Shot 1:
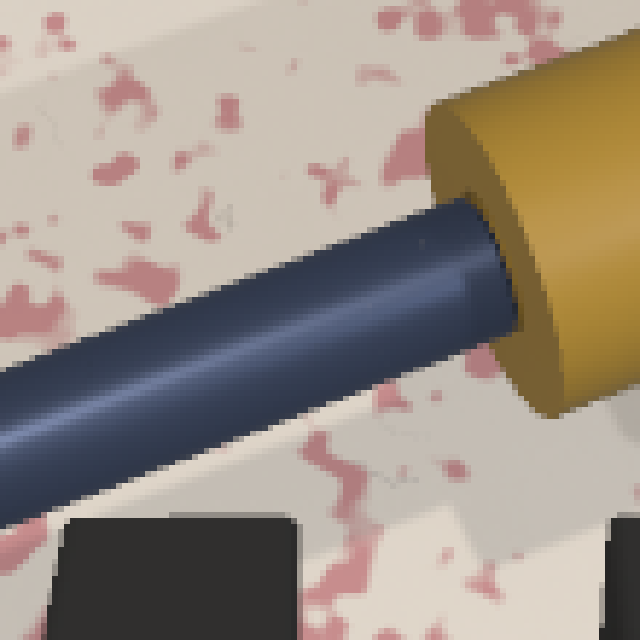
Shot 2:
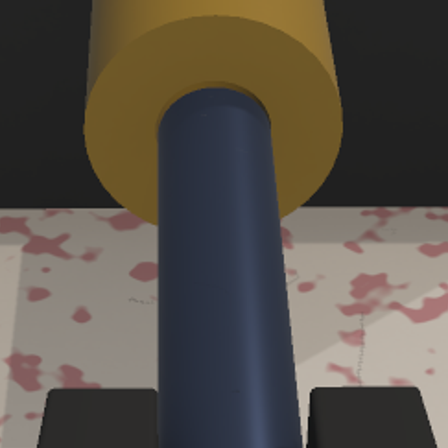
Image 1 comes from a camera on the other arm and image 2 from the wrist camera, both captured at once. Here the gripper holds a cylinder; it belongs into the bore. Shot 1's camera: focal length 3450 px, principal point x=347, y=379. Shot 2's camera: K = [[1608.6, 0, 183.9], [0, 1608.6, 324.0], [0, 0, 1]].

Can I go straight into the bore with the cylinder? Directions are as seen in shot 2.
Yes. It's lined up and straight, so guide it straight in.

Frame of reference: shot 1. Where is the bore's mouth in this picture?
x=491, y=261

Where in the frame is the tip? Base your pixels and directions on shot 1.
x=489, y=264

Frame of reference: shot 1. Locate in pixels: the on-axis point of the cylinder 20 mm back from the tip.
x=214, y=369

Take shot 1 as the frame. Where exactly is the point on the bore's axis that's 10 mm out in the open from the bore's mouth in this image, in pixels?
x=355, y=313

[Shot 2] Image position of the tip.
x=214, y=133

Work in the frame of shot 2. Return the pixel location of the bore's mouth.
x=213, y=131

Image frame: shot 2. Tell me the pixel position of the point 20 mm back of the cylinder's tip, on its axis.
x=221, y=271

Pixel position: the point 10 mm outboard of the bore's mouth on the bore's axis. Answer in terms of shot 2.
x=216, y=195

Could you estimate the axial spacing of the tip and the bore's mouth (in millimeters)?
0

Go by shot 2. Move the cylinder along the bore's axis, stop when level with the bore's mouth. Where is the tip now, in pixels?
x=214, y=132

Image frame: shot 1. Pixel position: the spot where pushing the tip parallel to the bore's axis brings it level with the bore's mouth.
x=492, y=263
